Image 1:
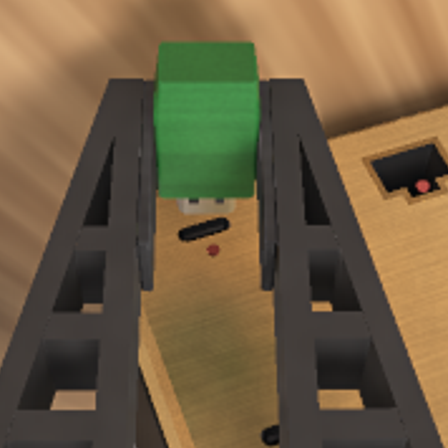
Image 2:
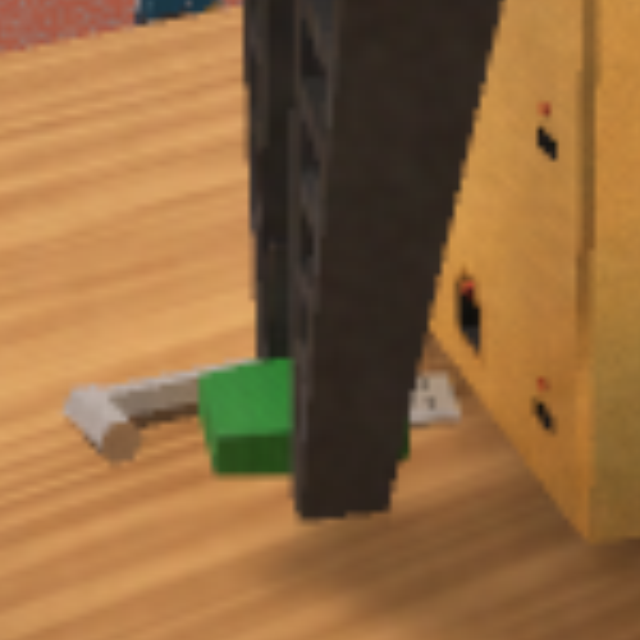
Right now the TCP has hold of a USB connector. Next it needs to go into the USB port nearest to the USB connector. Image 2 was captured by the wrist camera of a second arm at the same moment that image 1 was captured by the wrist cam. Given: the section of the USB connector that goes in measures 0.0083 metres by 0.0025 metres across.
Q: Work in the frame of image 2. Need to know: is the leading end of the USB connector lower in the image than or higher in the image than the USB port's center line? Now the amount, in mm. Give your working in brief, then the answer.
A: Tip at (453, 398), USB port at (543, 415)
Gap along the axis ≈ 11.9 mm
Pushed straight in, it lands at (546, 388)
Its miss has a component of 27.0 px up in the image
Scale that way ≈ 8.06 px/mm
Offset = 27.0 / 8.06 = 3.3 mm
Answer: higher, 3.3 mm

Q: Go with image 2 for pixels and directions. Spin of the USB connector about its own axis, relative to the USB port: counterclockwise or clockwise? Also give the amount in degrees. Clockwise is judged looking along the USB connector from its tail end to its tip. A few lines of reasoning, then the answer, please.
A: Across its tip, its midline runs from (452, 405) to (454, 390)
Matched to the USB port, that would run from (453, 407) to (453, 388)
So it's rolled about 20° clockwise
Answer: clockwise, 20°

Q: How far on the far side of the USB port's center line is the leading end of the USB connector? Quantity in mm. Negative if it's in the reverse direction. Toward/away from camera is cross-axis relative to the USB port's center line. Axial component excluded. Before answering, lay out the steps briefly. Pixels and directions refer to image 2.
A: Image 2: tip at (453, 398), USB port at (543, 415)
Image 1: tip at (206, 207), USB port at (204, 229)
Let g be the gap along the axis, d the offset away from image 2's camera, and s the offset downward in image 2
s ≈ -3.3 mm
In image 2 it looks 10.8 mm out along the axis: 0.96 g + 0.26 d = 10.8
In image 1 it looks 0.4 mm across the axis (right is positive): 0.73 d - 0.68 s = 0.4
Solving: g = 11.9 mm, d = -2.5 mm
Answer: -2.5
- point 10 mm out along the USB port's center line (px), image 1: (204, 191)
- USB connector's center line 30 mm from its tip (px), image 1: (207, 65)
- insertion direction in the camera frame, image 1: [-0.02, 0.60, 0.80]
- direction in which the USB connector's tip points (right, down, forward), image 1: [-0.02, 0.60, 0.80]
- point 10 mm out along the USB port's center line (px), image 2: (466, 424)
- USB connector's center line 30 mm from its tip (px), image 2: (212, 425)
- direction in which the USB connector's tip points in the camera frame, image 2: [0.92, -0.11, 0.38]
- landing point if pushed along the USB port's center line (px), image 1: (206, 252)
